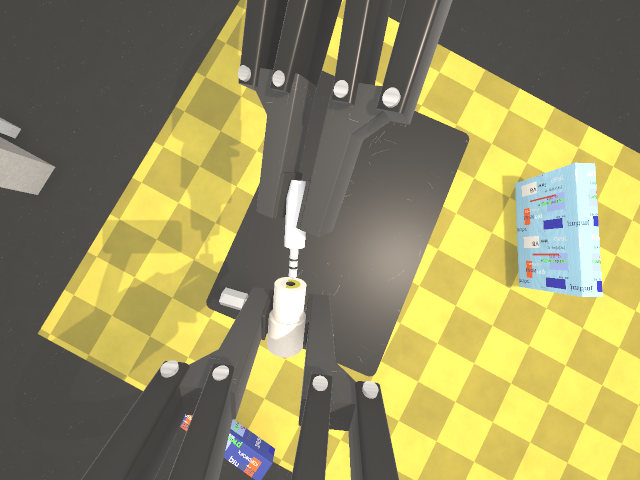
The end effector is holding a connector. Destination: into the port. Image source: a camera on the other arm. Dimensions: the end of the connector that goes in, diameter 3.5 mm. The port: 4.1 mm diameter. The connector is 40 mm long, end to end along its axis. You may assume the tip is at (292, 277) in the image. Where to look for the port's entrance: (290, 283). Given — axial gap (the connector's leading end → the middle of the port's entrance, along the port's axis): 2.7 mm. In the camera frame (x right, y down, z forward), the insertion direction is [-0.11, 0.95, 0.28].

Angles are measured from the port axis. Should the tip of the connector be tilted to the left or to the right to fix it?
The tip should be tilted to the left.
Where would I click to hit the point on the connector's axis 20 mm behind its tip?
(295, 231)
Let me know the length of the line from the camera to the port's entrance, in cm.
10.9 cm
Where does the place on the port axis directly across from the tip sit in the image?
(291, 277)
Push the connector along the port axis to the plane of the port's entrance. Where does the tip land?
(292, 282)
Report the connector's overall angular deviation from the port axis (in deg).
1.9°
